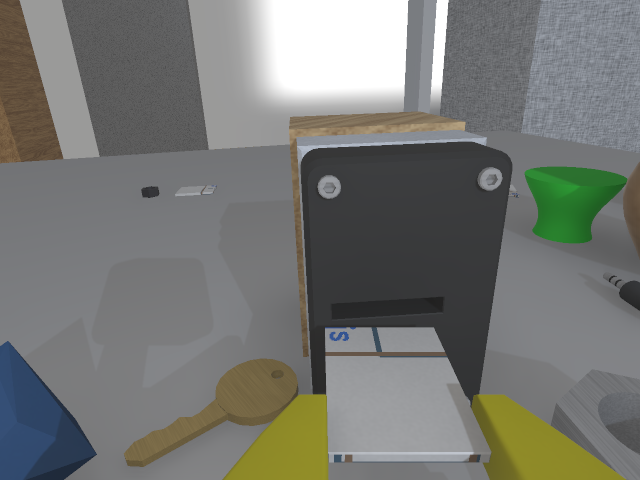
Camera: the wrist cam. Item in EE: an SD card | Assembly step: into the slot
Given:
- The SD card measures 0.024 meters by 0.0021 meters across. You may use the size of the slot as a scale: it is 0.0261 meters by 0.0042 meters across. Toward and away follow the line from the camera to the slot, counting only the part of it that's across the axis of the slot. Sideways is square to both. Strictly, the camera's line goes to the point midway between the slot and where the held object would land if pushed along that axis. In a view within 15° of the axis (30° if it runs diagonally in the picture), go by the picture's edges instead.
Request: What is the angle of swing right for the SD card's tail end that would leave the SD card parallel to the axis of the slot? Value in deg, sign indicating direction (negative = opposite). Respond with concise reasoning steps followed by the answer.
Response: Leading end at (378, 330)
30 mm back along its center line: (406, 446)
If it were straight, that would be at (418, 446)
The difference has a component of 11.7 px left
At about 6.59 px/mm, that's 11.7 / 6.59 = 1.8 mm
Its tail end leans asin(1.8 / 30) = 3° that way, so its leading end points right
=> 3
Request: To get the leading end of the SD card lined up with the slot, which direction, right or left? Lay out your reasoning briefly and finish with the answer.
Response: Leading end at (378, 330), slot at (387, 308)
Gap along the axis ≈ 4.9 mm
Pushed straight in, it lands at (374, 318)
Its miss has a component of 15.8 px left
Scale that way ≈ 4.3 px/mm
Offset = 15.8 / 4.3 = 3.7 mm
=> Right
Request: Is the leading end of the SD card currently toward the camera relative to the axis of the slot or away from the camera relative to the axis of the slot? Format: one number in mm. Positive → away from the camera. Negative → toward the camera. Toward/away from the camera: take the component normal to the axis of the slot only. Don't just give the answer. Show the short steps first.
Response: Leading end at (378, 330), slot at (387, 308)
Gap along the axis ≈ 4.9 mm
Pushed straight in, it lands at (374, 318)
Its miss has a component of 4.7 px away from the camera
Scale that way ≈ 3.62 px/mm
Offset = 4.7 / 3.62 = 1.3 mm
=> 1.3
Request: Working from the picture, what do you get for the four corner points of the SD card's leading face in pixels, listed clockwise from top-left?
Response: (325, 326), (433, 326), (432, 334), (324, 334)
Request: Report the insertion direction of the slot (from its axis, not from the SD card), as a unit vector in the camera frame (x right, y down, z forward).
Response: [-0.06, -0.37, 0.93]
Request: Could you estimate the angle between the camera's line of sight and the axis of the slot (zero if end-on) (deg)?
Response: 34°
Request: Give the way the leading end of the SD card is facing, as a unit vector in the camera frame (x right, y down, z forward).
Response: [0.00, -0.37, 0.93]
